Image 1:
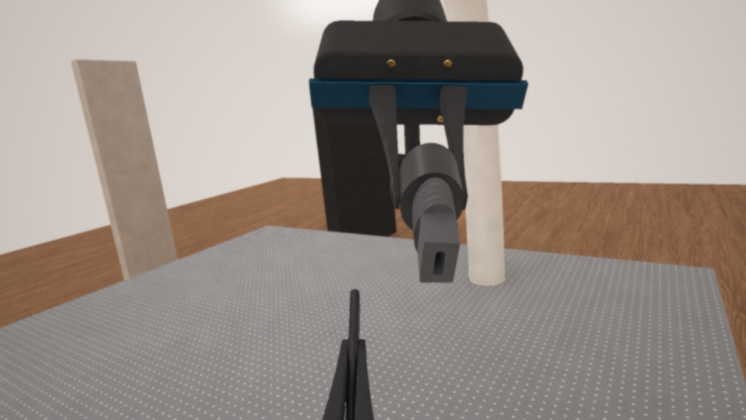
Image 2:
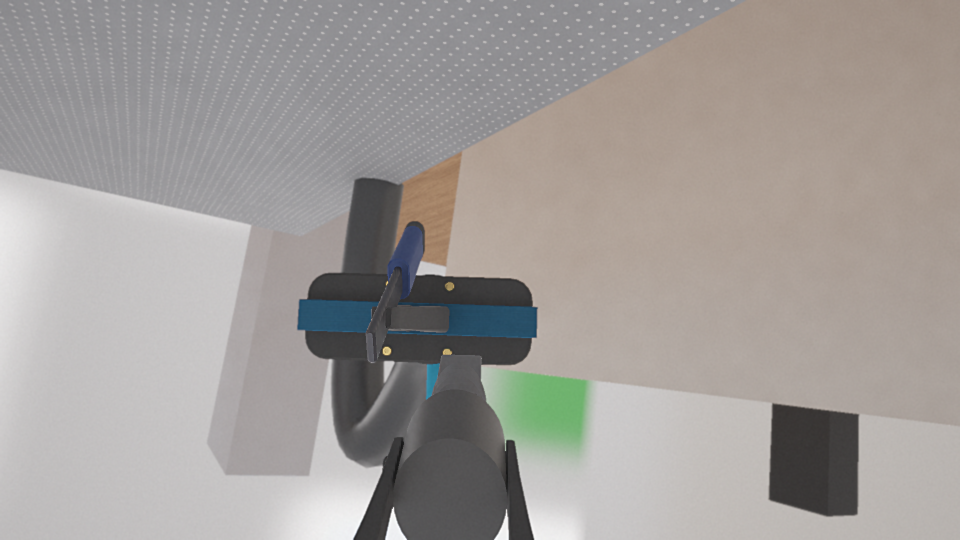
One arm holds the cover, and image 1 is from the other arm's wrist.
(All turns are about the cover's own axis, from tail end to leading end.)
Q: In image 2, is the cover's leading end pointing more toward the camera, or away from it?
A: away
